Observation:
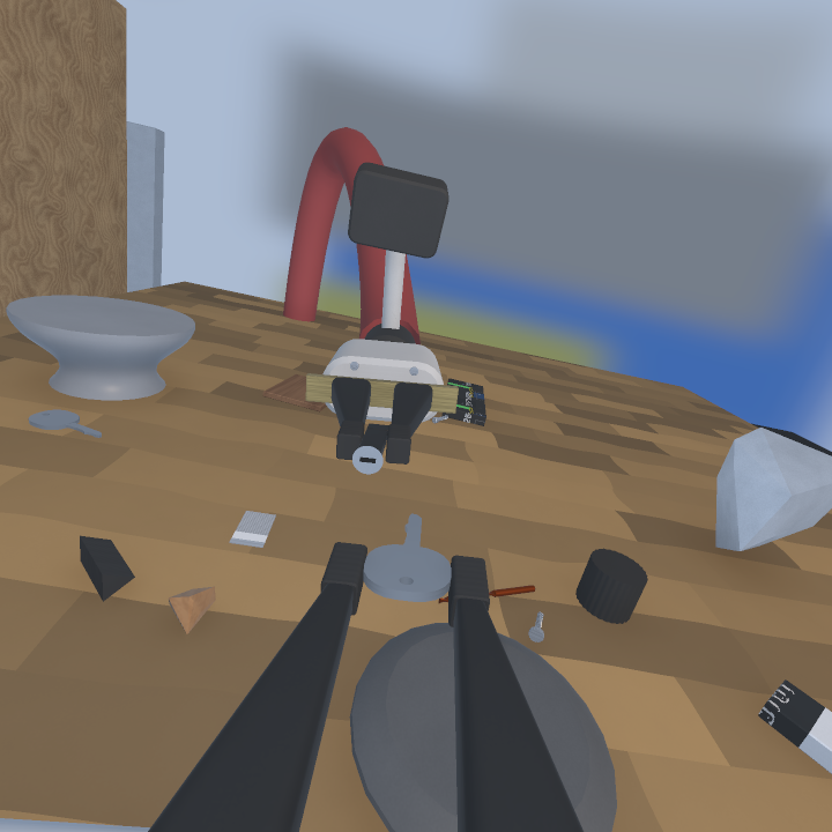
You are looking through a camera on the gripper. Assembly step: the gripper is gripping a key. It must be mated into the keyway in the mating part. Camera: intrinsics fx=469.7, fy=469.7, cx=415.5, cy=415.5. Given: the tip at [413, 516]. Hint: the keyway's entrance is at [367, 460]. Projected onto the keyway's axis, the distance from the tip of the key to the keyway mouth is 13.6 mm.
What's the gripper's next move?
Tilt the key's rear end 7 degrees to the far side, pivoting on its tip. Shift the key 0.022 m left and 0.012 m to the near side. Then push it straight in.
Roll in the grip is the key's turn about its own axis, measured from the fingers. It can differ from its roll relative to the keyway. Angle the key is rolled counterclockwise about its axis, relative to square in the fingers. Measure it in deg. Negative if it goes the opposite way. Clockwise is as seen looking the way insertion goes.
0
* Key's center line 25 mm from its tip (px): [410, 549]
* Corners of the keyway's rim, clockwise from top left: [359, 456], [375, 458], [375, 463], [359, 461]
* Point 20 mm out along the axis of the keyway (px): [359, 484]
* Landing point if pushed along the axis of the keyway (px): [415, 498]
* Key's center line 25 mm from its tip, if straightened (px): [409, 557]
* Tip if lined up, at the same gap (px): [362, 475]
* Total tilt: 7 degrees
